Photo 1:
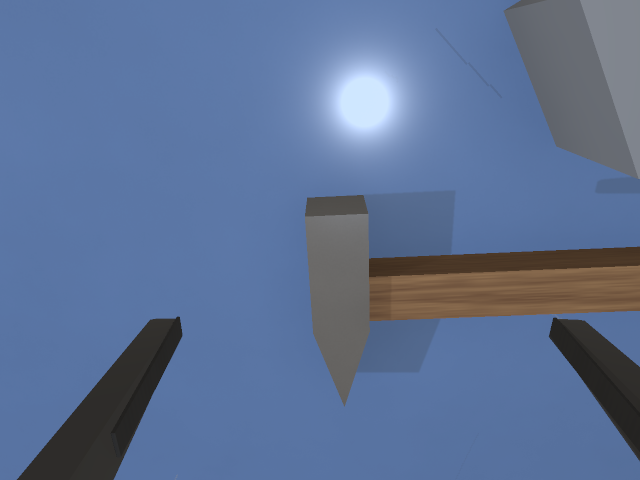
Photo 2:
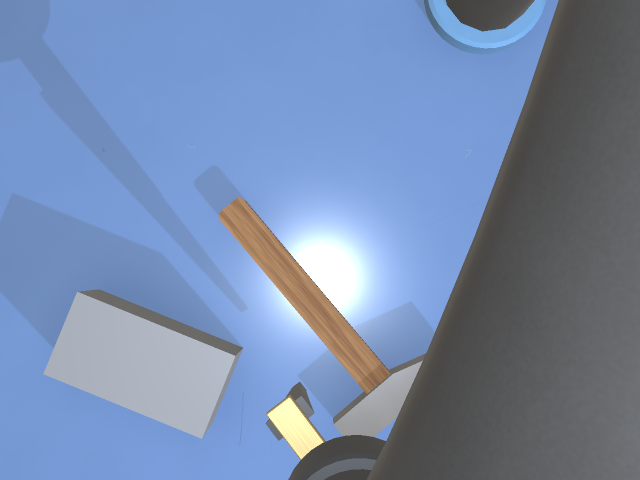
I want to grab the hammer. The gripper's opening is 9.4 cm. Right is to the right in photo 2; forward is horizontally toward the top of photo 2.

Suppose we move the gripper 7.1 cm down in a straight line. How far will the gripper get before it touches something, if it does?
All the way
